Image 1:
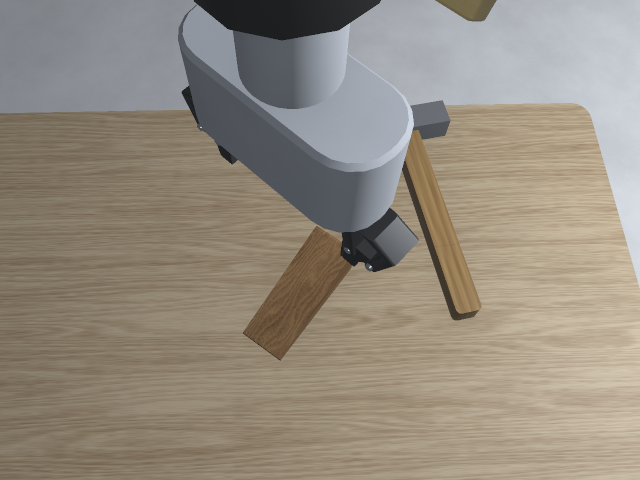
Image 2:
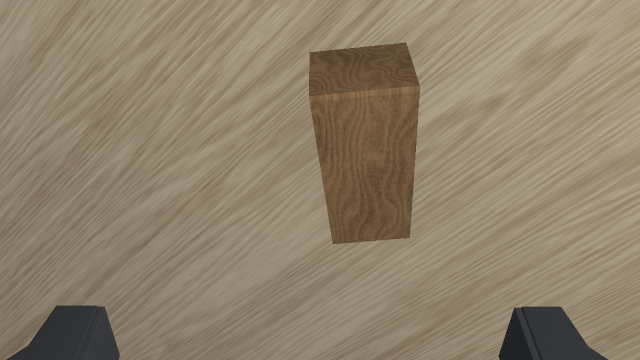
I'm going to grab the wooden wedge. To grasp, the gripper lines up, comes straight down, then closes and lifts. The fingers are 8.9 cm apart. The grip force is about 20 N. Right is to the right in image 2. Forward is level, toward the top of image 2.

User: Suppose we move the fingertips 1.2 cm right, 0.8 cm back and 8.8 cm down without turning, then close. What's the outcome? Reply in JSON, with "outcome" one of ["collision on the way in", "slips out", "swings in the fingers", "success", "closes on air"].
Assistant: {"outcome": "success"}
